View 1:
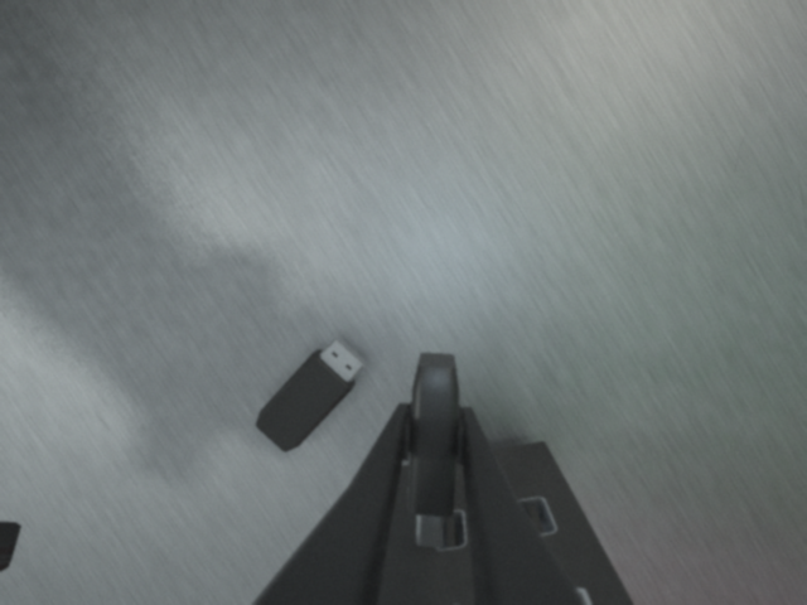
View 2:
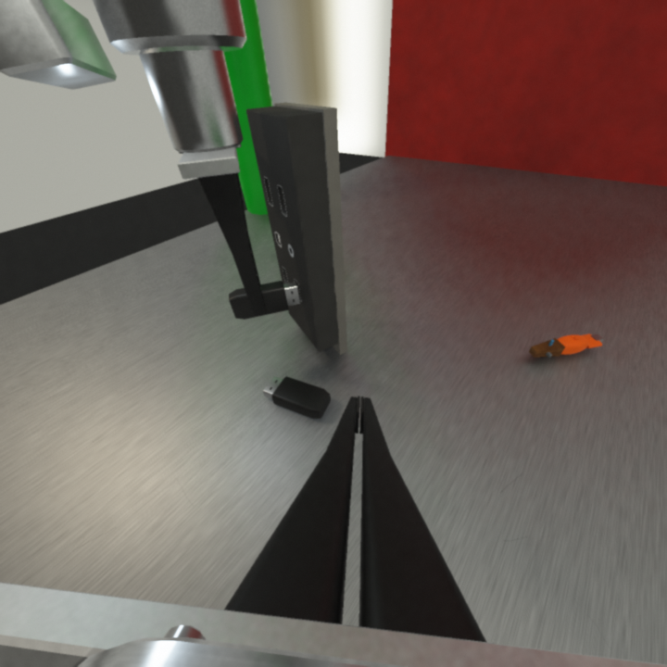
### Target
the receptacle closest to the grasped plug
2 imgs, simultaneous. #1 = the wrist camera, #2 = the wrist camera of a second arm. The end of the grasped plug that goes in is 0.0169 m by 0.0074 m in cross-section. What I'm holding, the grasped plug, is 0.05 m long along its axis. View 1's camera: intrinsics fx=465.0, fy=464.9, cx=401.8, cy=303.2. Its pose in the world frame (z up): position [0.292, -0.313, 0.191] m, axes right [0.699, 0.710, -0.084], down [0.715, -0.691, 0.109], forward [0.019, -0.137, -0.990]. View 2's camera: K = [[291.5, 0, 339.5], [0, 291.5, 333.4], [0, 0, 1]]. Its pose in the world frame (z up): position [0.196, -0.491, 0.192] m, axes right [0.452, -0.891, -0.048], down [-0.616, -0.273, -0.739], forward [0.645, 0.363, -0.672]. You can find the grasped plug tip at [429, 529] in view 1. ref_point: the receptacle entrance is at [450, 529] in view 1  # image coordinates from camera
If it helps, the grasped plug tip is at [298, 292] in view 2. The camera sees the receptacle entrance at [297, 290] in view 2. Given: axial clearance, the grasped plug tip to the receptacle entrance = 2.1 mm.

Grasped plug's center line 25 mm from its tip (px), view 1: [433, 446]
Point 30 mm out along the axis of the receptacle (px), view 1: [428, 431]
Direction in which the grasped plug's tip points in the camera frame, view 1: [-0.03, 0.99, 0.11]
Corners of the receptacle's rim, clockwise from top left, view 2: [294, 278], [298, 283], [301, 302], [297, 297]
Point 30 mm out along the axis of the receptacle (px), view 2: [262, 303]
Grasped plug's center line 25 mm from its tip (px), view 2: [265, 299]
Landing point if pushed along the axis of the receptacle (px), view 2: [300, 292]
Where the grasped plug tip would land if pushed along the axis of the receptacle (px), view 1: [431, 535]

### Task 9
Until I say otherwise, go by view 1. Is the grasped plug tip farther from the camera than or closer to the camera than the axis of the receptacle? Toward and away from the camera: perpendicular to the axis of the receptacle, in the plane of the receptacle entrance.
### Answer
Closer

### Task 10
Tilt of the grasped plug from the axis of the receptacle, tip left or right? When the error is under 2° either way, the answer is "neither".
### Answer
Left

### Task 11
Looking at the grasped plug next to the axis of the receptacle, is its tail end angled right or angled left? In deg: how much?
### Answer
14° right

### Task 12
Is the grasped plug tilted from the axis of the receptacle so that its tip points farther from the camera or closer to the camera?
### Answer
Farther
